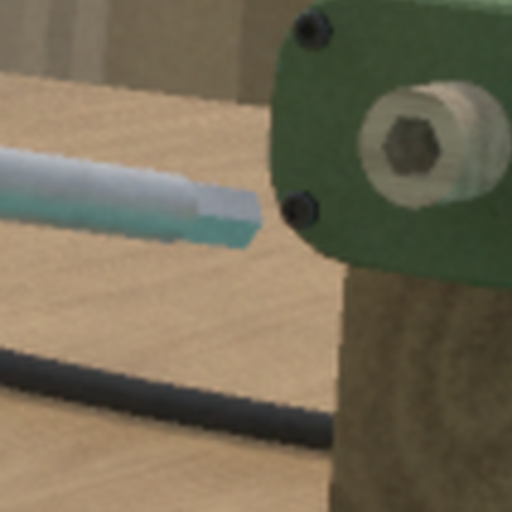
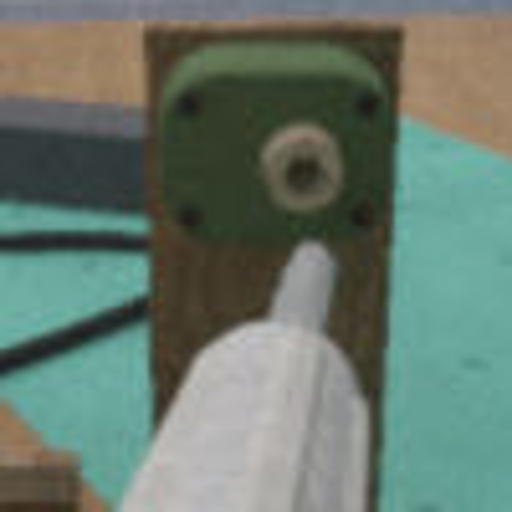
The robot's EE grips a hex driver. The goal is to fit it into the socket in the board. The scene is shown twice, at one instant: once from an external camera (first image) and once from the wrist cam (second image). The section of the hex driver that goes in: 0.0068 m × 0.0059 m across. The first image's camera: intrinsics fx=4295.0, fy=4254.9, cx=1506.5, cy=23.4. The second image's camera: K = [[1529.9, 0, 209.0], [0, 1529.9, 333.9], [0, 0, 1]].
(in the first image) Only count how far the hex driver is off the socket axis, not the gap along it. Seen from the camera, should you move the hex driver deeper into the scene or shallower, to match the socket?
Shallower
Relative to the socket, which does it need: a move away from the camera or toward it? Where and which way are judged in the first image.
toward
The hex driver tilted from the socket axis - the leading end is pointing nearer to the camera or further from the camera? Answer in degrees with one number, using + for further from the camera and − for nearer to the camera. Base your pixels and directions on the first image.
-3
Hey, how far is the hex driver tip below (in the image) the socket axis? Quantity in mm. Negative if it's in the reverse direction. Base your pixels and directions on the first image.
4.4
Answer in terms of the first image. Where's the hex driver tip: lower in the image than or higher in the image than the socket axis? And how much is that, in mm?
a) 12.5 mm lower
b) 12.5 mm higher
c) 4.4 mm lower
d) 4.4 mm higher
c
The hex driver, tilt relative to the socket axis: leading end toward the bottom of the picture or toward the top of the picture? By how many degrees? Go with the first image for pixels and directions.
12° down
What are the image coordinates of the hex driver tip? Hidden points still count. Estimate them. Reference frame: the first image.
(240, 219)
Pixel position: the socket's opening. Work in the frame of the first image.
(411, 147)
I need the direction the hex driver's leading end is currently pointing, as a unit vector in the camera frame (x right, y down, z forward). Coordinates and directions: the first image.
[0.40, 0.14, 0.90]
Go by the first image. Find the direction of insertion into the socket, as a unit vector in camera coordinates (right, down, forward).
[0.32, -0.06, 0.94]
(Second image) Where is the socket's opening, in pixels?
(304, 175)
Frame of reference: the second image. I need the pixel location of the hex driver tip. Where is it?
(312, 263)
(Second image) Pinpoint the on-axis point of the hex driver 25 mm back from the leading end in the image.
(304, 294)
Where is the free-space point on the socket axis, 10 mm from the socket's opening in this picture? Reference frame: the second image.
(307, 193)
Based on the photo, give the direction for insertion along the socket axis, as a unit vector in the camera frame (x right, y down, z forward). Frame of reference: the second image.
[0.00, -0.39, 0.92]
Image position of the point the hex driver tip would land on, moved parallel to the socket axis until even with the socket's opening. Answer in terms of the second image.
(301, 202)
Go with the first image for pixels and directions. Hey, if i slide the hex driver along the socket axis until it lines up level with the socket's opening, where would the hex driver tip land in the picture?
(406, 190)
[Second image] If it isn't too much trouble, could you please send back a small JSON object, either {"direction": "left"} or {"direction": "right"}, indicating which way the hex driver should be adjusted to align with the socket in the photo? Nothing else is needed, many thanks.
{"direction": "right"}
